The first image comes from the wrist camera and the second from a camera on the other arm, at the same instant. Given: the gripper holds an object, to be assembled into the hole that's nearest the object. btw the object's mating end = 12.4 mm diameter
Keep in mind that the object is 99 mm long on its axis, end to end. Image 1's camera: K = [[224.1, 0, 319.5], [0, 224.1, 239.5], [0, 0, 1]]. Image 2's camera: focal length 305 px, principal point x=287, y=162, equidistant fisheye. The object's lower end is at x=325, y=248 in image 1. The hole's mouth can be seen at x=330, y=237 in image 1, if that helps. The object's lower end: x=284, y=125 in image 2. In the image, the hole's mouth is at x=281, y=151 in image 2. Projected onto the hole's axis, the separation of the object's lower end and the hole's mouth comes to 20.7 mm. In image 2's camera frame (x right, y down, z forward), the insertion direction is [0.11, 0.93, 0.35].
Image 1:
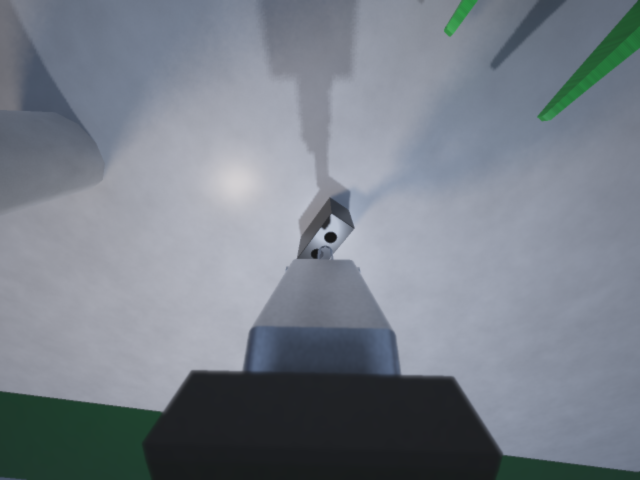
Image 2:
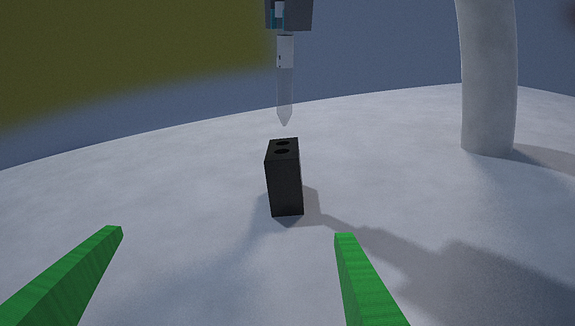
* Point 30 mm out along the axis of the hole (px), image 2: x=277, y=115
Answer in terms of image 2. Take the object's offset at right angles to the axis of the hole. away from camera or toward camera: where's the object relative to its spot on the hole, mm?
away from camera, 2.9 mm
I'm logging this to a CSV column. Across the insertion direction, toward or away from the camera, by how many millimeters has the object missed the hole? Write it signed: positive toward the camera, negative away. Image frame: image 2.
-2.9
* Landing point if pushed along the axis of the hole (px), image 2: x=287, y=149
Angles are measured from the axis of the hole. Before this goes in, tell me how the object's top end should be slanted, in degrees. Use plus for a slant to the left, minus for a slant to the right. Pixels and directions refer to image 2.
+6°
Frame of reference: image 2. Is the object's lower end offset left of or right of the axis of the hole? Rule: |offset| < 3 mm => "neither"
Right
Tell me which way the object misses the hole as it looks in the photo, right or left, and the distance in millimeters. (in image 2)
Right, 4.5 millimeters
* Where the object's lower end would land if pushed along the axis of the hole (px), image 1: x=324, y=237
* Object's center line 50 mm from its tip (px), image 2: x=285, y=65
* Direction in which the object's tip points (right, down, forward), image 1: [0.02, -0.28, 0.96]
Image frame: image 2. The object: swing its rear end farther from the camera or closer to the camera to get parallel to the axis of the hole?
Farther
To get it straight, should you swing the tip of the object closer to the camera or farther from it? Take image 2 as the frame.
closer
